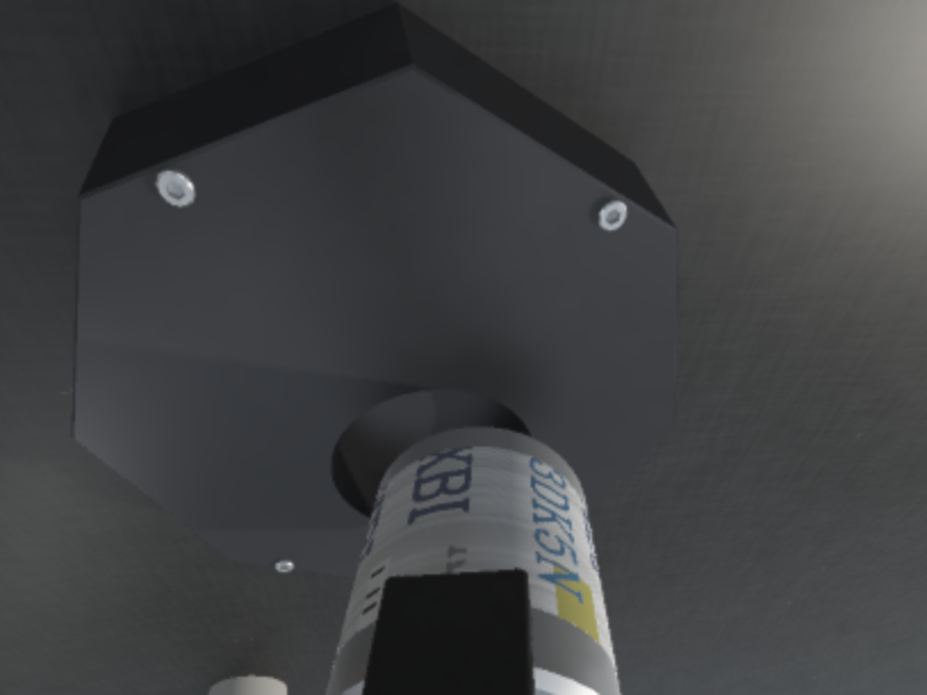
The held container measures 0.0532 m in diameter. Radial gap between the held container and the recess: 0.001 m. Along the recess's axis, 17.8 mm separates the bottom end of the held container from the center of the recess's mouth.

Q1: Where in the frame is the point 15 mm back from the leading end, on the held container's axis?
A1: (480, 553)

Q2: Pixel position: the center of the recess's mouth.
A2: (435, 468)

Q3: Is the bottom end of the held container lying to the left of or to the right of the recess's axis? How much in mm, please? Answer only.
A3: 9.9 mm right

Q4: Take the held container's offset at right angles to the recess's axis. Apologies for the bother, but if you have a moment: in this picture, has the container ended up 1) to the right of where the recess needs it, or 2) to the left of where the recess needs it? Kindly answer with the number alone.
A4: 1

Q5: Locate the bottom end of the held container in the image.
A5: (481, 513)

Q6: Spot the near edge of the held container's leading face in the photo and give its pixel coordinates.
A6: (473, 430)

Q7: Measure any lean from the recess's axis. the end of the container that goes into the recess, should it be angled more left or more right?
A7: left

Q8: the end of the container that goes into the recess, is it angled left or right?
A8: right

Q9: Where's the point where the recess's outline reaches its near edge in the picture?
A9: (419, 391)

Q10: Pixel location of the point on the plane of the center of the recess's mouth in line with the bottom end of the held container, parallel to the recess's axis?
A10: (471, 462)

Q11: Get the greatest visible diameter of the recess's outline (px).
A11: 203

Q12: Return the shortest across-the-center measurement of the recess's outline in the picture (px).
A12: 138

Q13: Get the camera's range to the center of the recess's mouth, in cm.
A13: 16.3 cm

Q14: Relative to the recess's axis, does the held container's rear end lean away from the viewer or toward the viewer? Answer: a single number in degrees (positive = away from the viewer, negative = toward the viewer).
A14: -15

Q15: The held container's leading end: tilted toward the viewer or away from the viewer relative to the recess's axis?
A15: Away

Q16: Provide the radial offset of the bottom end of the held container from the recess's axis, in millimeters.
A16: 9.9
